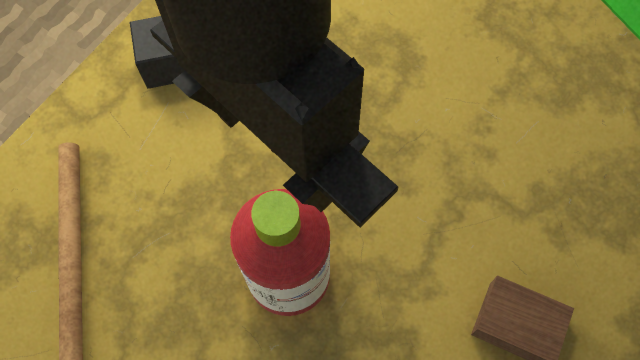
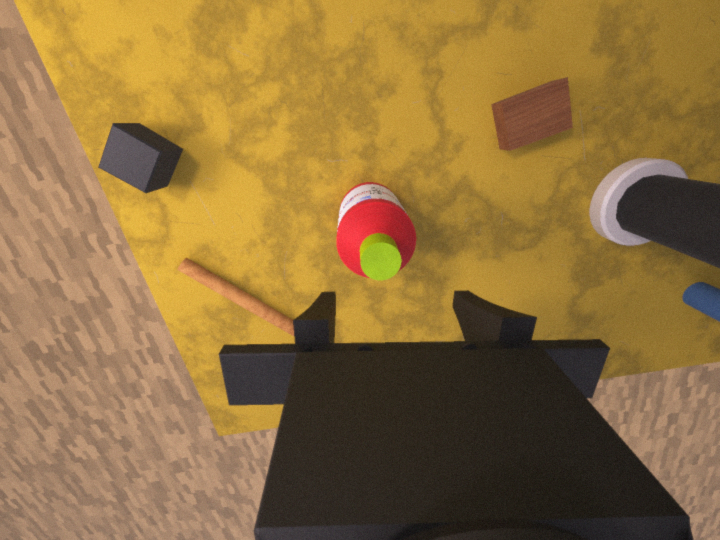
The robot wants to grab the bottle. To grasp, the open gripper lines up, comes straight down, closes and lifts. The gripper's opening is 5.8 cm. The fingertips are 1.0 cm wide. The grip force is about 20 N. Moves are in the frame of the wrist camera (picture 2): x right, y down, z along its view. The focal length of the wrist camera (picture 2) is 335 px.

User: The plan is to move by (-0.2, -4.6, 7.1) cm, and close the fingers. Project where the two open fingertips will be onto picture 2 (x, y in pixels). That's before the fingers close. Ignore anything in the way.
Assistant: (340, 224) and (422, 224)

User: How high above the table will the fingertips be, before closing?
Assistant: 12.6 cm

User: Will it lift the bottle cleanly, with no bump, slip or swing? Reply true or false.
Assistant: false

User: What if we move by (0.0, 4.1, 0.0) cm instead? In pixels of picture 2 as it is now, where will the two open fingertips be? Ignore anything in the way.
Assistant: (335, 382) and (453, 380)

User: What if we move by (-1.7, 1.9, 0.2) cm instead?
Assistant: (301, 336) and (417, 335)

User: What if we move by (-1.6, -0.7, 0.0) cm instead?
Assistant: (303, 285) and (421, 283)

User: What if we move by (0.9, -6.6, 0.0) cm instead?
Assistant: (355, 165) and (472, 165)
